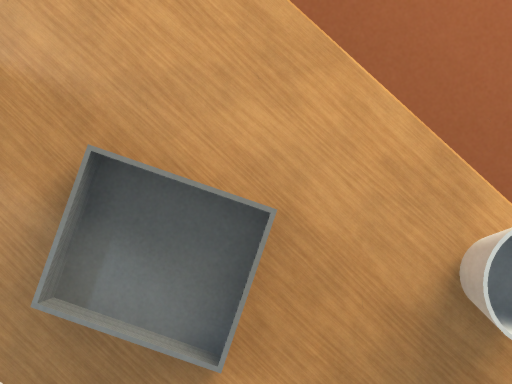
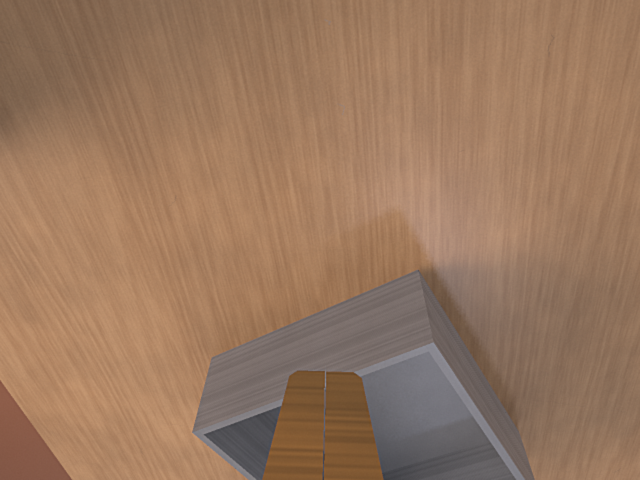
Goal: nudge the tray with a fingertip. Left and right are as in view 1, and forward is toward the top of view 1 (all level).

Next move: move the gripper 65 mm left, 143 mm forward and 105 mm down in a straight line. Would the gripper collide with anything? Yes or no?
Yes
